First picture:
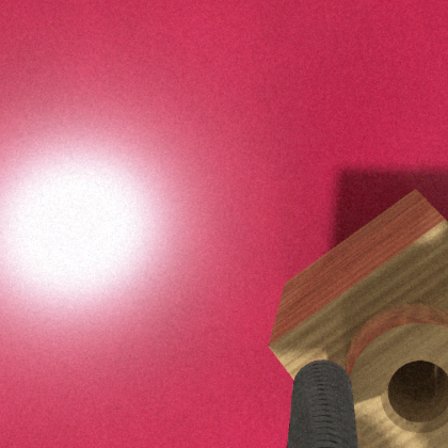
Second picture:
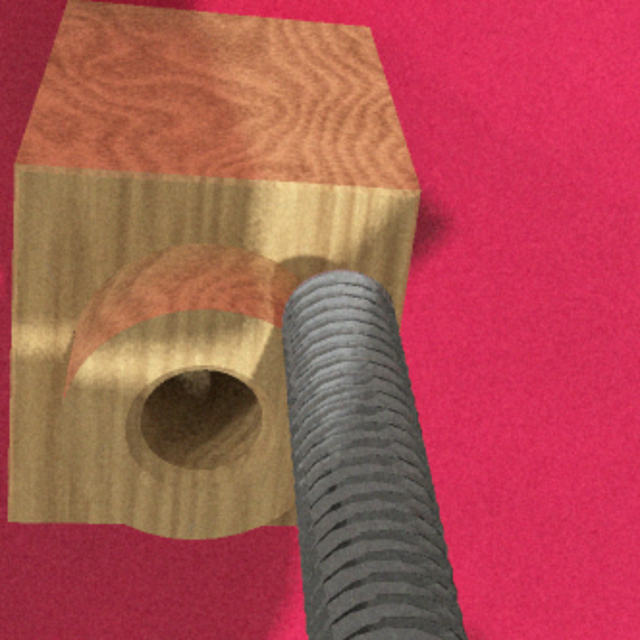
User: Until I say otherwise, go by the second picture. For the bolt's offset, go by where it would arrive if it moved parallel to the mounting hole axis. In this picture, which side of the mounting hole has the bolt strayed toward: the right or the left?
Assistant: It has strayed toward the right.
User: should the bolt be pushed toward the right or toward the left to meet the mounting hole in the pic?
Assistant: toward the left
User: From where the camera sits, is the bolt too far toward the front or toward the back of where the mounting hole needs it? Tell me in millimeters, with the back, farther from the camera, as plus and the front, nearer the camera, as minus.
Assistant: -10.7 mm
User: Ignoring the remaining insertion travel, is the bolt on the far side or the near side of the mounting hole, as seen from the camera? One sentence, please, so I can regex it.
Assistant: It is on the near side.
